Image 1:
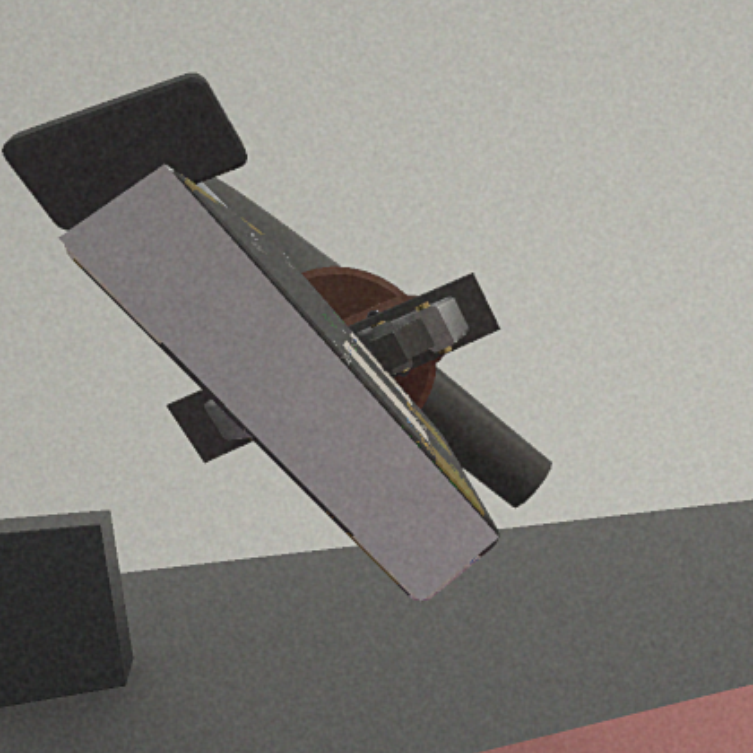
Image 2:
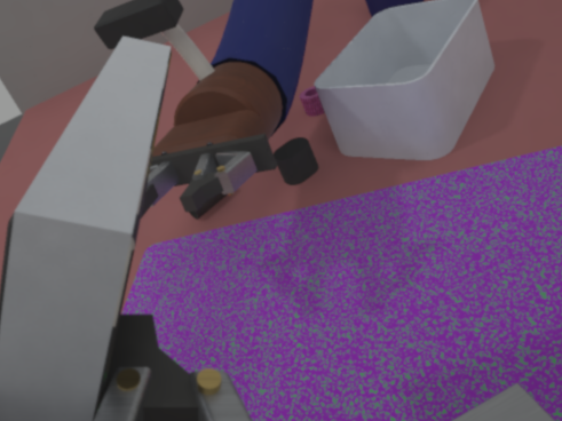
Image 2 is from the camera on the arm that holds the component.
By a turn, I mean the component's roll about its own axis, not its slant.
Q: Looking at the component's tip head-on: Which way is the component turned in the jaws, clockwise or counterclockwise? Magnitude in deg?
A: 13° counterclockwise
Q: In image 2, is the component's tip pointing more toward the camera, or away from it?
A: away
